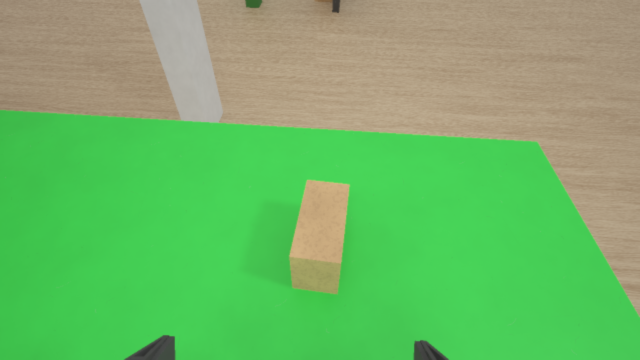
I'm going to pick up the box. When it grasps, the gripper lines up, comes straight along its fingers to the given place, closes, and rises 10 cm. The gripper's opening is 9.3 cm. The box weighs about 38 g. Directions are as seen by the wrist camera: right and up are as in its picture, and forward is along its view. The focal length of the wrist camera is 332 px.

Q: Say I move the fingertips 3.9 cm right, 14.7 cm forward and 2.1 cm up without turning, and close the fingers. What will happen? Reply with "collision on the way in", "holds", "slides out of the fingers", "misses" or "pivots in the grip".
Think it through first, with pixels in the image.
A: Open fingertips: (299, 233) and (411, 236)
Their height above the table: 3.6 cm
Way in: a finger hits the box at (291, 250).
Answer: collision on the way in

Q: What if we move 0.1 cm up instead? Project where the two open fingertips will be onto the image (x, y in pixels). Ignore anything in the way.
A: (175, 344) and (413, 348)

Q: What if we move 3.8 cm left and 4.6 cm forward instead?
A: (141, 303) and (316, 307)

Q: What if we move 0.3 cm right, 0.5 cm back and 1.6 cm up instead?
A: (179, 311) and (426, 316)

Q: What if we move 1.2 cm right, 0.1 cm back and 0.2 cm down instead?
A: (205, 353) and (445, 358)

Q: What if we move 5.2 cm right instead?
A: (309, 347) and (547, 352)

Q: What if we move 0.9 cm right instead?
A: (199, 347) and (437, 352)

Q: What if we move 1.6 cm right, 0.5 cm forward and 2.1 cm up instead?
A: (219, 288) and (448, 292)
